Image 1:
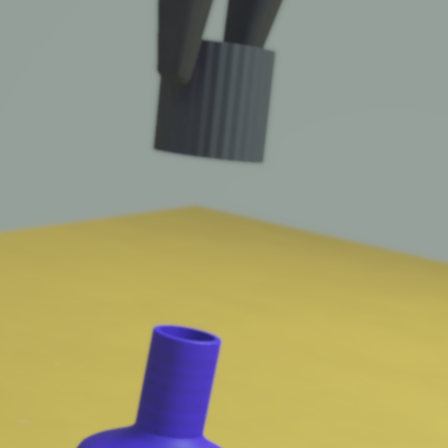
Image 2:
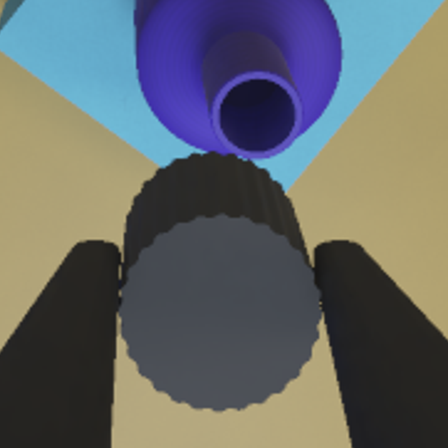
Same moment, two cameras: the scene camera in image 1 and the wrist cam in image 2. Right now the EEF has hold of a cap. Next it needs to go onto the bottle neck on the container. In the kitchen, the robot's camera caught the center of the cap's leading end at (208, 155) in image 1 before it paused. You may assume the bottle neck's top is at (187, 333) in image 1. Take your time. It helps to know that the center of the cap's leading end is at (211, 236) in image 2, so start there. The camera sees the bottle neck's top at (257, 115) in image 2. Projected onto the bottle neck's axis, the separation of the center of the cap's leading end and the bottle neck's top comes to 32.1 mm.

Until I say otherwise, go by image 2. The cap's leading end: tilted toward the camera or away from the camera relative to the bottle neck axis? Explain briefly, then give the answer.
If it were straight, the cap would be seen about 26° from end-on
It's seen about 21° from end-on
Its rear end leans 26 - 21 = 5° toward the camera, so its leading end points away from the camera
Answer: away
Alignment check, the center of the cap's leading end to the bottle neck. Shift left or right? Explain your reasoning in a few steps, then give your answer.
Leading end at (211, 236), bottle neck at (257, 115)
Gap along the axis ≈ 32.1 mm
Pushed straight on, it lands at (193, 125)
Its miss has a component of 64.3 px left
Scale that way ≈ 7.68 px/mm
Offset = 64.3 / 7.68 = 8.4 mm
Answer: right
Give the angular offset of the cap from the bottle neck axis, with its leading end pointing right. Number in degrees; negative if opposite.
1
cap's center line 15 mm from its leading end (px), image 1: (218, 64)
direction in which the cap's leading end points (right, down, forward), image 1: [-0.13, 0.98, 0.16]
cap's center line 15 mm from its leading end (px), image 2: (218, 297)
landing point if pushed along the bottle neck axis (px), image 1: (173, 340)
